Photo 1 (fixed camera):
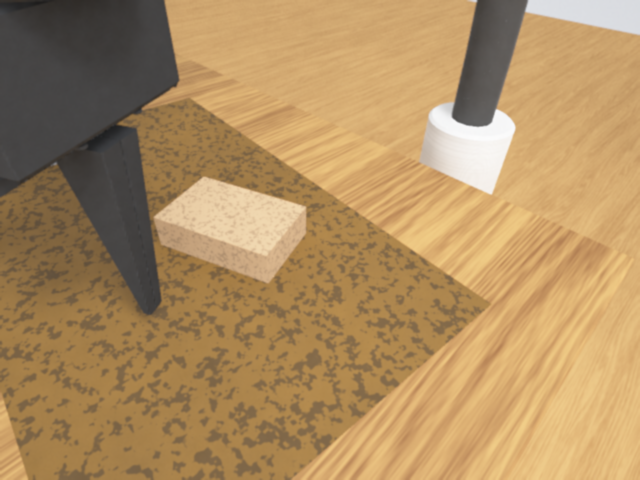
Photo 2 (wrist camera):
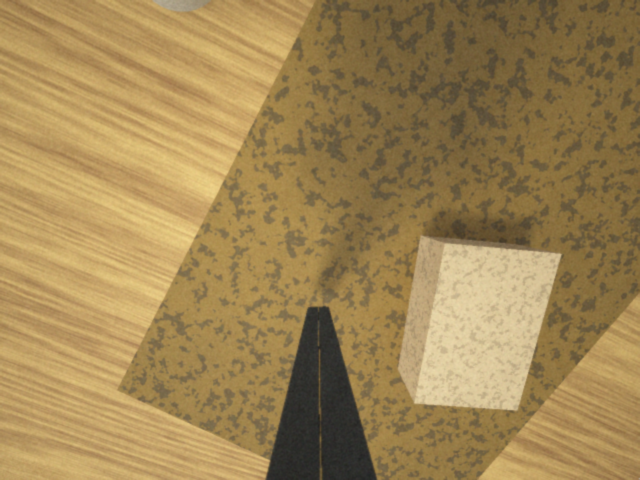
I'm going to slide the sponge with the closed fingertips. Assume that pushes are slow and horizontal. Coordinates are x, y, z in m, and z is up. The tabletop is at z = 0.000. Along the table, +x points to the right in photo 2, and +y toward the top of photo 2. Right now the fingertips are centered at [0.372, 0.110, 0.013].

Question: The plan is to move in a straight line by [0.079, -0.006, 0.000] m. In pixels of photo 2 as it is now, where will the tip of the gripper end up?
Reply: [453, 318]

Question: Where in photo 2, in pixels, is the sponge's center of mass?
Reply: [467, 320]

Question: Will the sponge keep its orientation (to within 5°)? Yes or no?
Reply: Yes

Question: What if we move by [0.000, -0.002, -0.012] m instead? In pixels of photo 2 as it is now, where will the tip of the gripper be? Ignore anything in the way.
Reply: [318, 303]

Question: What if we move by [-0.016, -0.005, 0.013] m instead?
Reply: [287, 329]

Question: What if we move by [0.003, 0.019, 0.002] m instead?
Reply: [323, 279]

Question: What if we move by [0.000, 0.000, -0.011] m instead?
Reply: [318, 300]
